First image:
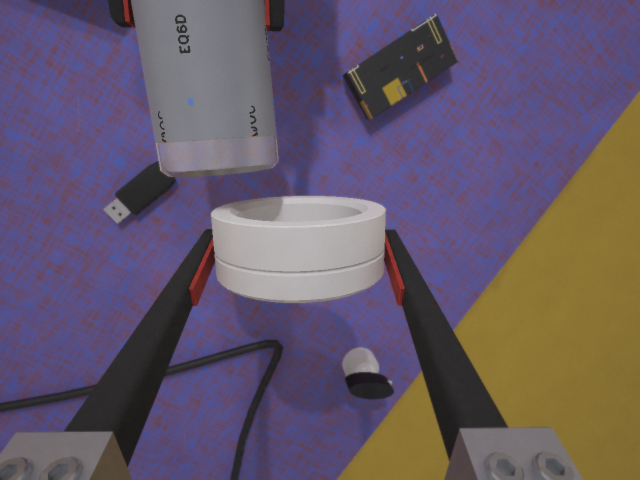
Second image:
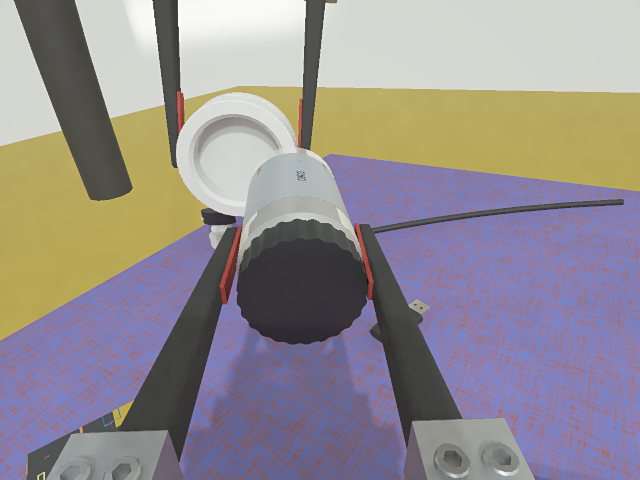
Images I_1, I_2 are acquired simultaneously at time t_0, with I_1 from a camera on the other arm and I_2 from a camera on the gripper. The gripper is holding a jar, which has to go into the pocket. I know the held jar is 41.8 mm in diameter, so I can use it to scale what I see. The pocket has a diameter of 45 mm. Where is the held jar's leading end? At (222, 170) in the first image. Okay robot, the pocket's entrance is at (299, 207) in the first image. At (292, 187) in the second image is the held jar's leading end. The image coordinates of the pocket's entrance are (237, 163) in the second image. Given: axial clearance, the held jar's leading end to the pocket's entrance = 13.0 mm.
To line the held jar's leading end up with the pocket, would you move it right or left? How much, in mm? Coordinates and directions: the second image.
29.1 mm left

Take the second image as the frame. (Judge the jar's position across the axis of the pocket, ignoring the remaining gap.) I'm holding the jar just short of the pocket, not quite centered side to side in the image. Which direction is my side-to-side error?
Rightward.

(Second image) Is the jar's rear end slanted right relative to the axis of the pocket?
Yes

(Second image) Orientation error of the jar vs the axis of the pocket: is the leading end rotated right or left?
Left

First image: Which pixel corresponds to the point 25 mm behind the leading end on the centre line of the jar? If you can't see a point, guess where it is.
(212, 98)

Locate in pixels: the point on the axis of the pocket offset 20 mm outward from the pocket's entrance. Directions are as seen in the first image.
(297, 150)

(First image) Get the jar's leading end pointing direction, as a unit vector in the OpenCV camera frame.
[0.06, 0.96, 0.26]

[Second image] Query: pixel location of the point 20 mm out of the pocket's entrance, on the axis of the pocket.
(231, 177)

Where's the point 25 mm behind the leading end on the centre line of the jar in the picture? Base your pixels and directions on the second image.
(294, 208)

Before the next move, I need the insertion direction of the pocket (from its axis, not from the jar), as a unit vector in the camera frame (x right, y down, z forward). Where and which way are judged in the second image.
[-0.05, -0.50, 0.87]

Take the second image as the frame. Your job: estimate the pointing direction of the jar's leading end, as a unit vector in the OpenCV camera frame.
[-0.10, -0.49, 0.87]

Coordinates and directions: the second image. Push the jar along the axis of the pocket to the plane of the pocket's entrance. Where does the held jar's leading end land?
(292, 178)

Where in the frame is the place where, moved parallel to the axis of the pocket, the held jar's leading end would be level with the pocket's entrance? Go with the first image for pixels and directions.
(224, 205)

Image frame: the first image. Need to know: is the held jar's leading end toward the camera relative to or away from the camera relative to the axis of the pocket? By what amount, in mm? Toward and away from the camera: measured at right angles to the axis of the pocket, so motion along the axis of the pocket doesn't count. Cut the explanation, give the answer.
10.8 mm away

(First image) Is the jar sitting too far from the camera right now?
Yes
